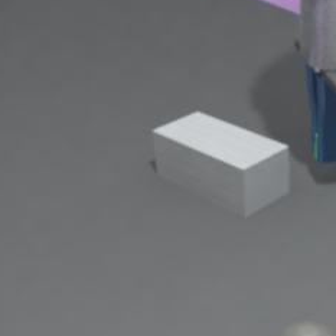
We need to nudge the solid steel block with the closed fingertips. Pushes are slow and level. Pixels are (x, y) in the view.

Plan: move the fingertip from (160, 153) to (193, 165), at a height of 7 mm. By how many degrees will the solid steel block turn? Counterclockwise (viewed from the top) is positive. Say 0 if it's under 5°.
0
